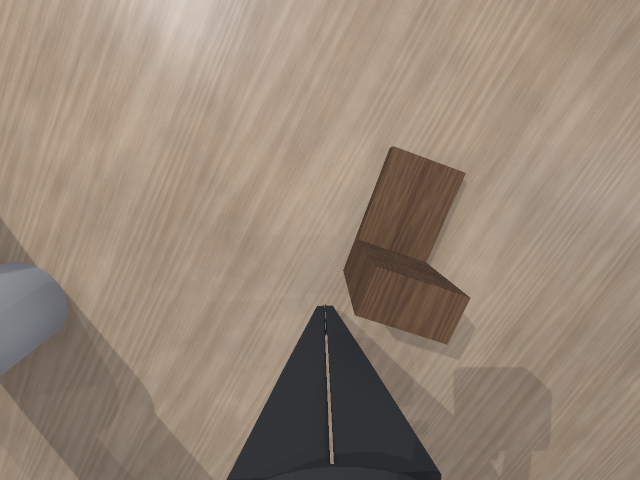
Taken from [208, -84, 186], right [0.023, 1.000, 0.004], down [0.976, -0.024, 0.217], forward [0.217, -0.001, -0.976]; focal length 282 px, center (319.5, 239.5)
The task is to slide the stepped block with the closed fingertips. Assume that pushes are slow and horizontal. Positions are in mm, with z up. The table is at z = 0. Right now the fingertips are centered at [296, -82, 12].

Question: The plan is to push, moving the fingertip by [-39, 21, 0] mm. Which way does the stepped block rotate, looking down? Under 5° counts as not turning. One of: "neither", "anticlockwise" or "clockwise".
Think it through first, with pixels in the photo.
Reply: The push goes from [325, 311] to [357, 254].
In the photo, it goes mostly up.
The center of mass is at [398, 260]. Projected to the push's height, it's at [392, 254].
The push's line passes left of the center of mass.
Pushing up, left of the center of mass, turns it clockwise.
Answer: clockwise
